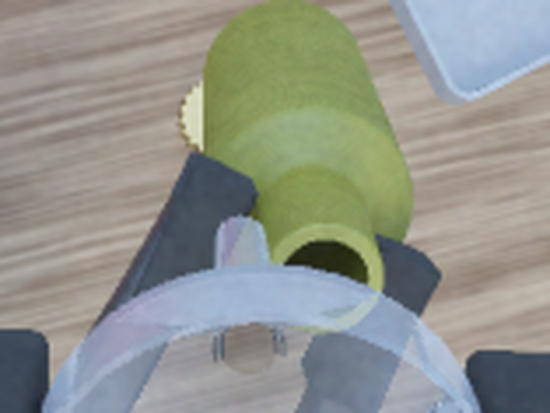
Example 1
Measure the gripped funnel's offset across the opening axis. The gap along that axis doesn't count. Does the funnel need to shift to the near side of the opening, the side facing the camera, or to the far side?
far
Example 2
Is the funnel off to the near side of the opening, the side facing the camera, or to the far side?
near
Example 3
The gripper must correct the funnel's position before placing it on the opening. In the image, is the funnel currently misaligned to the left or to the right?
To the left
